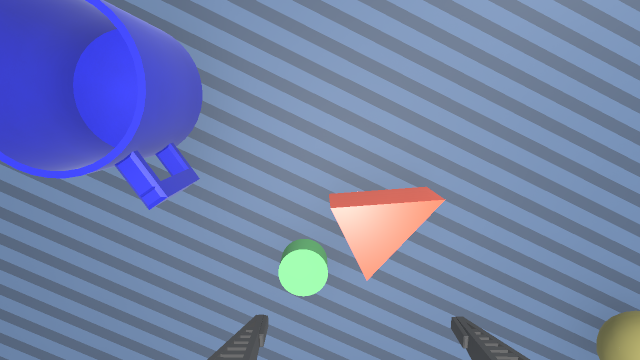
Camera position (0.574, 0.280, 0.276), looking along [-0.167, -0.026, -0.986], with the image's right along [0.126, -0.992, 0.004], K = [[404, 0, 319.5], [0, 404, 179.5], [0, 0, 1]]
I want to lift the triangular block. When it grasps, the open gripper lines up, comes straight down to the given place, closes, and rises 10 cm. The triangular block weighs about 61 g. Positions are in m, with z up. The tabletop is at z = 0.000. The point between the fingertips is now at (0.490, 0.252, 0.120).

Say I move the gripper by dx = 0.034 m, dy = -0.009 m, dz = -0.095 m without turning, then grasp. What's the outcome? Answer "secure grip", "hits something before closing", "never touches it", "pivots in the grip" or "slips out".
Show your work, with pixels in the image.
Open fingertips: (307, 196) and (426, 197)
Their height above the table: 0.025 m
Way in: a finger hits the triangular block at (434, 200).
Answer: hits something before closing

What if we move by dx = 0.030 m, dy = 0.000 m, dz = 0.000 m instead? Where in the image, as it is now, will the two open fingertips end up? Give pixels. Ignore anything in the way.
(276, 252) and (464, 254)

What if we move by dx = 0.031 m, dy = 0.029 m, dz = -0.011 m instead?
(212, 232) and (389, 234)

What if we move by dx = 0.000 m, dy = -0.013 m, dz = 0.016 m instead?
(296, 345) and (497, 347)

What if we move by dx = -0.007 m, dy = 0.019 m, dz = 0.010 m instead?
(215, 344) and (408, 346)

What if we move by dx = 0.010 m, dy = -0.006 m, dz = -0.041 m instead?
(292, 263) and (440, 264)

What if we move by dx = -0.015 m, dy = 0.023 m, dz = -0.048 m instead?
(233, 294) and (374, 296)

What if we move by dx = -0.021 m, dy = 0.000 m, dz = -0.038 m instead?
(273, 319) and (419, 320)
